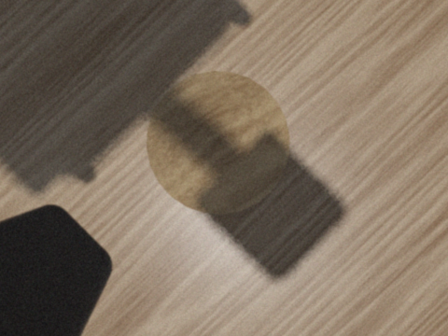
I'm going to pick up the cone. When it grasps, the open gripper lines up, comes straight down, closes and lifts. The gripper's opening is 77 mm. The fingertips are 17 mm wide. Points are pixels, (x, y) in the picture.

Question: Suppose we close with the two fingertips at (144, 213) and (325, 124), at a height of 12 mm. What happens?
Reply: It slips out as the fingers close.
